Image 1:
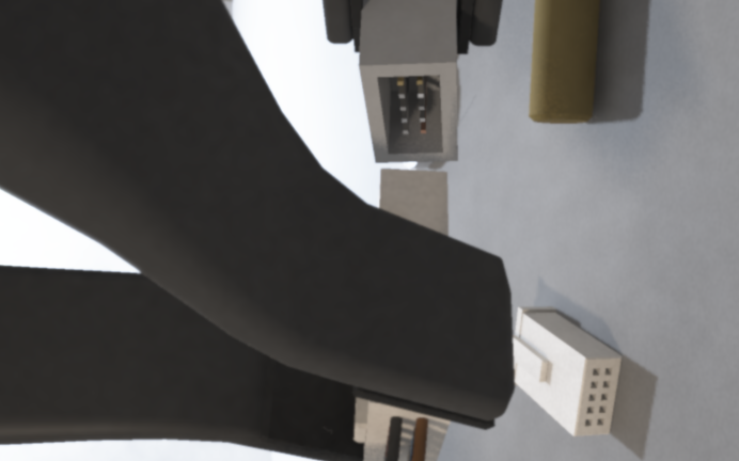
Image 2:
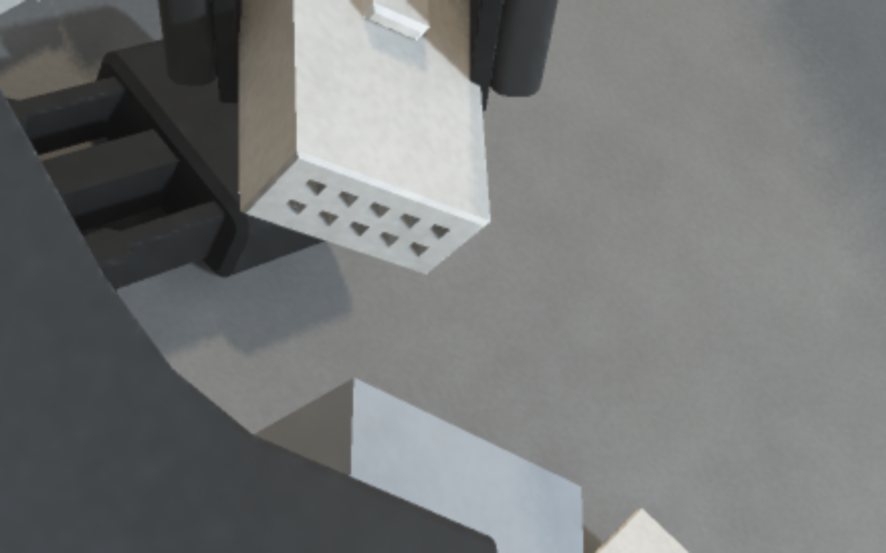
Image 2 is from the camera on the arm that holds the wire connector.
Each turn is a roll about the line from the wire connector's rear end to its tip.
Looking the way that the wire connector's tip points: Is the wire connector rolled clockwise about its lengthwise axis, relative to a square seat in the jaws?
No
